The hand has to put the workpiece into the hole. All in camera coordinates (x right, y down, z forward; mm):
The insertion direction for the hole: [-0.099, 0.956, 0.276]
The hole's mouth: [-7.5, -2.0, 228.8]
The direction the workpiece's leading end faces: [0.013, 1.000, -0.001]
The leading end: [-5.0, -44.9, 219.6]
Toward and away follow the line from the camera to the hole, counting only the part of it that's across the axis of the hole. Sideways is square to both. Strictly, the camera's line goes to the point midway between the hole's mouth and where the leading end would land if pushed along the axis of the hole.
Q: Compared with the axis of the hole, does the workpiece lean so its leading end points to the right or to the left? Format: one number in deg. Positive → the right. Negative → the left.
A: 6

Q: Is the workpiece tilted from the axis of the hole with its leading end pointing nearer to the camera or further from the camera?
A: Nearer

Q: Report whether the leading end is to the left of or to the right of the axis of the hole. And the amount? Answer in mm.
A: Left, 2 mm

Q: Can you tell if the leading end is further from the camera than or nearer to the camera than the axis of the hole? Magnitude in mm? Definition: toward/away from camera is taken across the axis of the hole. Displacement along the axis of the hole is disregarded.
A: Further, 3 mm
